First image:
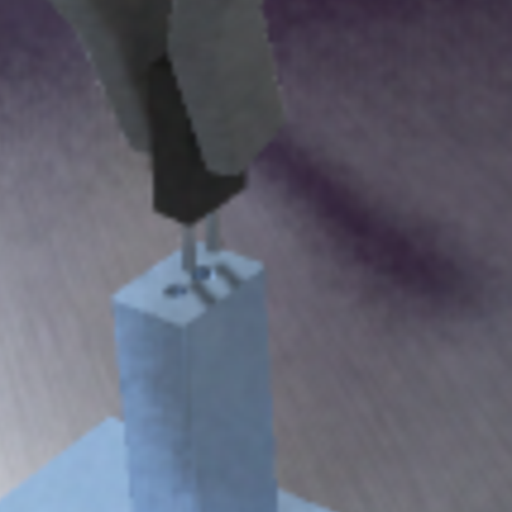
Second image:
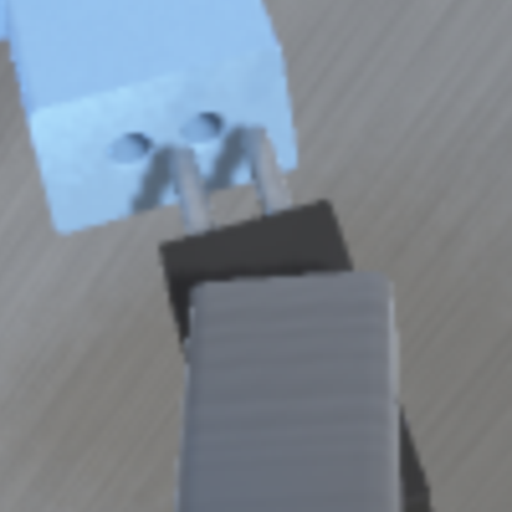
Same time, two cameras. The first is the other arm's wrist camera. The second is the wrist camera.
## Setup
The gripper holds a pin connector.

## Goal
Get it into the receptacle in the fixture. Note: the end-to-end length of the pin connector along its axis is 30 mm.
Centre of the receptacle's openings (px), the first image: x=188, y=281
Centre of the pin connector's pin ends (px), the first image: x=201, y=258
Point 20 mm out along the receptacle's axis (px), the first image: x=178, y=144
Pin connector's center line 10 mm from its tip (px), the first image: x=199, y=193
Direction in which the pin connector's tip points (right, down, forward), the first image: [0.02, 0.90, 0.44]
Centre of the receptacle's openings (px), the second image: x=167, y=141
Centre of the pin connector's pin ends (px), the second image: x=217, y=145
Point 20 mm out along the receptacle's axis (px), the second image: x=239, y=378
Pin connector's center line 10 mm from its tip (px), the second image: x=253, y=264
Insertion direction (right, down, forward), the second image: [-0.27, -0.55, 0.79]
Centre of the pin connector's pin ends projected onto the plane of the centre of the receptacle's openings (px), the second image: x=211, y=126
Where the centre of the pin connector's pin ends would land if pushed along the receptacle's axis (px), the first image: x=202, y=270
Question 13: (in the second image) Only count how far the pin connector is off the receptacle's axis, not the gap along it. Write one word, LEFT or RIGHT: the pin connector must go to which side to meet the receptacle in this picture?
LEFT
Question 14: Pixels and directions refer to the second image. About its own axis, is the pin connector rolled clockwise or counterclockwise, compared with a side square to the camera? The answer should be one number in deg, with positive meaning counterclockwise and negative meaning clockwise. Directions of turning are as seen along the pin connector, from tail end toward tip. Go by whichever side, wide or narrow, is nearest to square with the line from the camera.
-5
